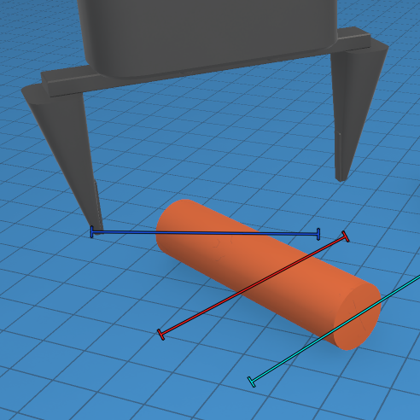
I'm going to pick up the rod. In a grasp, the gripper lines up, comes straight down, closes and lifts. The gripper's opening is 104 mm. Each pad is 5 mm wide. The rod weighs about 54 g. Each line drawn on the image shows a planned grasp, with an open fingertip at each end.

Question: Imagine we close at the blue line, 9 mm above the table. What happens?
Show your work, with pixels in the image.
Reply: Open fingertips: (91, 231) and (318, 234)
Way in: clear.
The fingers overlap it by 17 mm from their tips.
They meet a corner or a slope.
That's too steep for friction to hold.
Answer: It slips out as the fingers close.
